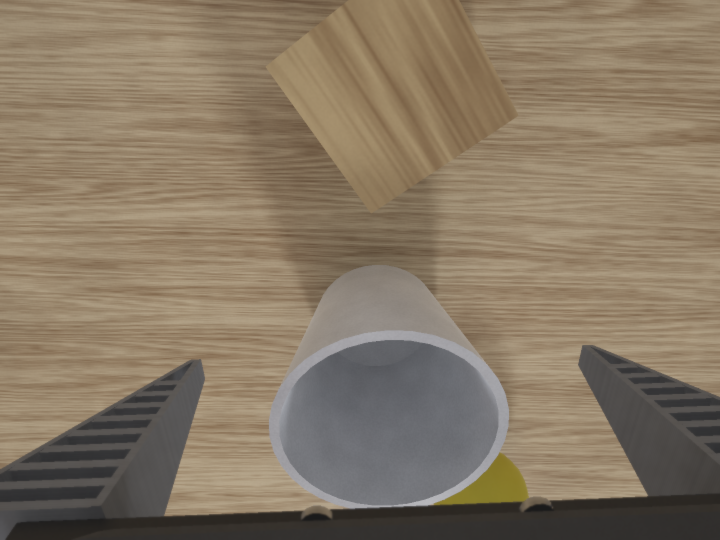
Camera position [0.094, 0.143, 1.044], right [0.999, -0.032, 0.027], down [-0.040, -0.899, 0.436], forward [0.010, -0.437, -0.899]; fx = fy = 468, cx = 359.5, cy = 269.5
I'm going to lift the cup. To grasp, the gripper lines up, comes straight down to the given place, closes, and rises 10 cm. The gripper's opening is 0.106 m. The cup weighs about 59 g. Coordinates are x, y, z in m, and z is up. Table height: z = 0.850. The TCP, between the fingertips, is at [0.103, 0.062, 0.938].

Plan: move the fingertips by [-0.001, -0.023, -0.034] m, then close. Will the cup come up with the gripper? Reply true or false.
true
